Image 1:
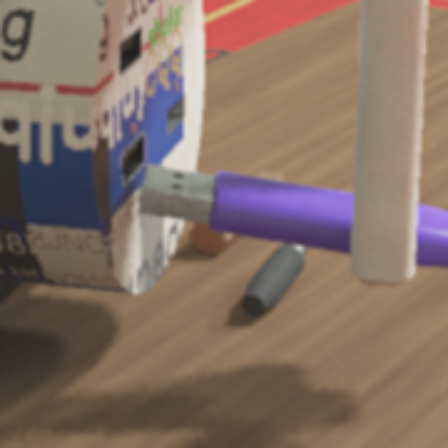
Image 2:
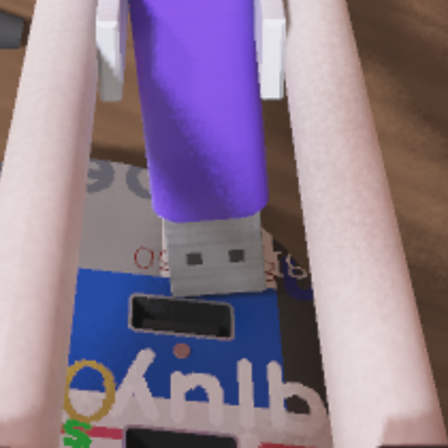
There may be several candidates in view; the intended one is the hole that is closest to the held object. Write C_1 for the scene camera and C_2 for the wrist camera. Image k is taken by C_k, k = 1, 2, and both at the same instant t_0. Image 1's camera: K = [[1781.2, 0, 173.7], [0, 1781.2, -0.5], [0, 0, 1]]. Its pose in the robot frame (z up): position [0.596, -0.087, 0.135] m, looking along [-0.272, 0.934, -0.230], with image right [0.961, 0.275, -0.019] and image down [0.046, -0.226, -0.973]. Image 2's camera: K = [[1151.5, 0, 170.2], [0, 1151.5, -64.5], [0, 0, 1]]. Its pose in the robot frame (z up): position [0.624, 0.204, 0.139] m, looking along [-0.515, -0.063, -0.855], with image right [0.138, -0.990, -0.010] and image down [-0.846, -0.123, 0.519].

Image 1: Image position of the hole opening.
(133, 158)
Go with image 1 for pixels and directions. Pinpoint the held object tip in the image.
(141, 187)
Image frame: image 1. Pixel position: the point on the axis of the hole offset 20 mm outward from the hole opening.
(248, 167)
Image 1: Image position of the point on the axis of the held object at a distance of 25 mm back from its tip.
(289, 213)
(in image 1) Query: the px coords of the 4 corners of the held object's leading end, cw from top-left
(146, 163), (142, 187), (137, 213), (141, 188)
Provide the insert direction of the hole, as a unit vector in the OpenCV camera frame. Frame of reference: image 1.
[-0.96, -0.05, 0.27]
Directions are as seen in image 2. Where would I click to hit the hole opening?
(181, 316)
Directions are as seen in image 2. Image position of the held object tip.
(218, 283)
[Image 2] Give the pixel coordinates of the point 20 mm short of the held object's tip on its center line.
(205, 148)
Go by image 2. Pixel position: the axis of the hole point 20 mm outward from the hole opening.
(206, 201)
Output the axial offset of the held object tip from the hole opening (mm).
2.8 mm
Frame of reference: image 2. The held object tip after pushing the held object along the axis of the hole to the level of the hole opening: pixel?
(215, 298)
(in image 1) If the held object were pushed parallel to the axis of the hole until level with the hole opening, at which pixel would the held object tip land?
(126, 186)
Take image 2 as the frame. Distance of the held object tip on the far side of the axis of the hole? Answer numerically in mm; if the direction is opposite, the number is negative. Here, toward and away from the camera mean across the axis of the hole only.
4.2
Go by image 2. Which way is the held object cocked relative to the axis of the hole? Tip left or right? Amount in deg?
right, 15 degrees
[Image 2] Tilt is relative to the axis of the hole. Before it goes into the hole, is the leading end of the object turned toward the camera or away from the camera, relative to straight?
toward
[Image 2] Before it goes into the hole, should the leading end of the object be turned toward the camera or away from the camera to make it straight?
away
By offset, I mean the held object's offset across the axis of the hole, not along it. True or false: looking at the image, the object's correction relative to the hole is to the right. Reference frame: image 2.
False
